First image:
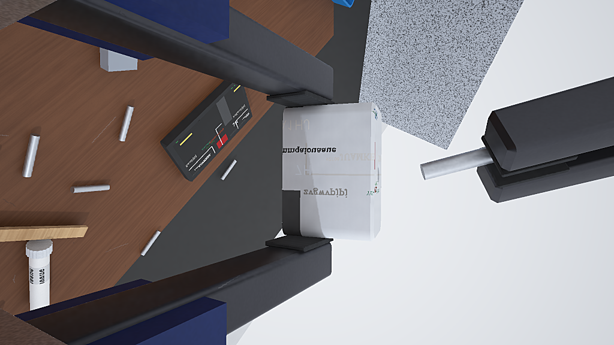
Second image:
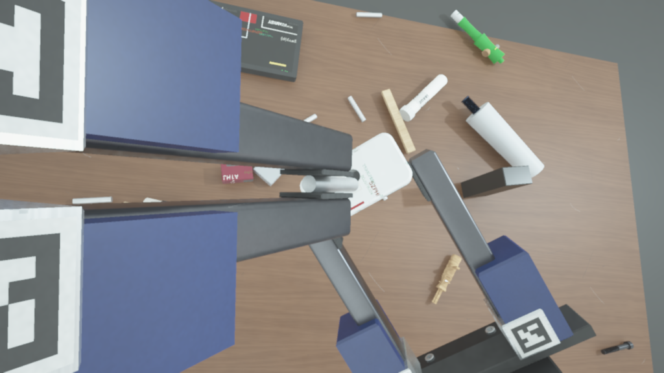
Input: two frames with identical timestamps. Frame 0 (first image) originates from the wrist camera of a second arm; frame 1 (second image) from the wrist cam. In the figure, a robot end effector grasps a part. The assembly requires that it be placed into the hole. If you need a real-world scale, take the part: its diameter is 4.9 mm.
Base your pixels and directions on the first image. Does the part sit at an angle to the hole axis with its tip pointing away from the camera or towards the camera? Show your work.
If it were straight, the part would be seen about 91° from end-on
It's seen about 98° from end-on
Its rear end leans 98 - 91 = 7° away from the camera, so its tip points towards the camera
Answer: towards
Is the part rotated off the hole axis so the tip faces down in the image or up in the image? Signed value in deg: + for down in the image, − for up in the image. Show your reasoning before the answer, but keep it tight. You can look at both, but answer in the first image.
Tip at x=422, y=172
10 mm back along its center line: x=457, y=163
If it were straight, that would be at x=460, y=172
The difference has a component of 9.5 px up in the image
At about 3.49 px/mm, that's 9.5 / 3.49 = 2.7 mm
Its rear end leans asin(2.7 / 10) = 16° that way, so its tip points down in the image
Answer: +16
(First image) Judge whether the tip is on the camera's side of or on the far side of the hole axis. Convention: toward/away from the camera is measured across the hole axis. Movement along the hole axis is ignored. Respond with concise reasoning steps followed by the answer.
Tip at x=422, y=172, hole at x=378, y=172
Gap along the axis ≈ 13.1 mm
Pushed straight in, it lands at x=377, y=171
Its miss has a component of 1.4 px towards the camera
Scale that way ≈ 0.36 px/mm
Offset = 1.4 / 0.36 = 3.9 mm
Answer: camera's side
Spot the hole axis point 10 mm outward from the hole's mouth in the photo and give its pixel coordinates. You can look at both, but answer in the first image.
x=411, y=173
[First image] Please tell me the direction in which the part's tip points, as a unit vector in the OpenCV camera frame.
[-0.95, 0.26, 0.19]
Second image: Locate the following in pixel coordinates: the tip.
x=352, y=184
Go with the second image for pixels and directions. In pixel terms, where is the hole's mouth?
x=352, y=176
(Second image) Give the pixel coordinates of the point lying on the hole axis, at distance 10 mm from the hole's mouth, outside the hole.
x=348, y=174
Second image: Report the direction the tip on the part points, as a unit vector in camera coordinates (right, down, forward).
[0.50, 0.01, 0.87]
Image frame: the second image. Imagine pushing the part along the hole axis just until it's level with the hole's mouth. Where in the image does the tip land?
x=357, y=186
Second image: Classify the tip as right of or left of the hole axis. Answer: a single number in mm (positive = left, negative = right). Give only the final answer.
-1.7
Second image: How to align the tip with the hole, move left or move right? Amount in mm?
1.7 mm left
